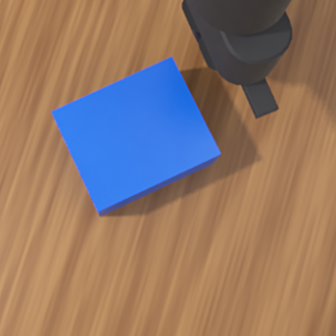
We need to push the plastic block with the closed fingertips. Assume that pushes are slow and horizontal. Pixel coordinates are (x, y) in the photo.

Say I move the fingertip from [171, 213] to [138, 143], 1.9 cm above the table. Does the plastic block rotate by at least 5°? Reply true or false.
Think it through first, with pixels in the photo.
In the photo, it goes mostly up.
The center of mass is at [135, 138].
The push's line passes through the center of mass.
Pushing up, through the center of mass, slides it with almost no turn.
Answer: false
